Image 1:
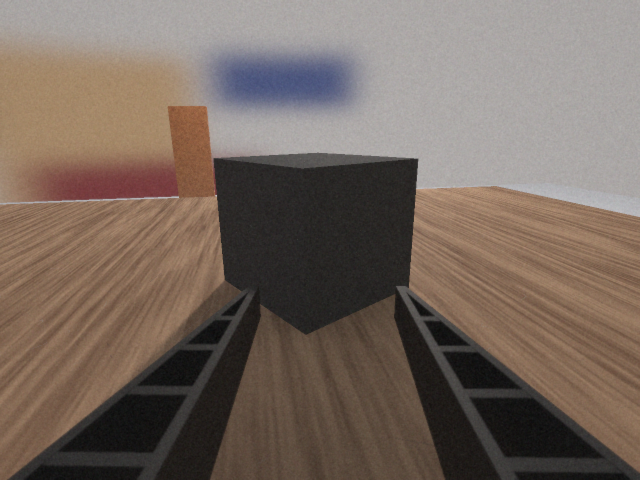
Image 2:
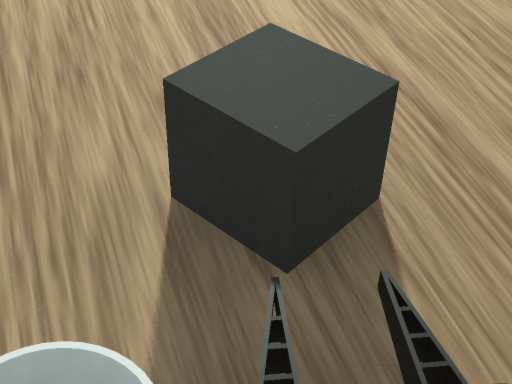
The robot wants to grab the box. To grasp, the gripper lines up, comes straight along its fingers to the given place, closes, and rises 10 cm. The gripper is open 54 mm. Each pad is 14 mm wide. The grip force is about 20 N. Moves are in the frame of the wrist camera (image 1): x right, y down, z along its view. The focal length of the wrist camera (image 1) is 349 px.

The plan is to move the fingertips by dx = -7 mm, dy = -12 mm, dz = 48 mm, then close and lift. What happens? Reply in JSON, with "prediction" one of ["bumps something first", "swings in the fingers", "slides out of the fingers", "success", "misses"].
{"prediction": "misses"}
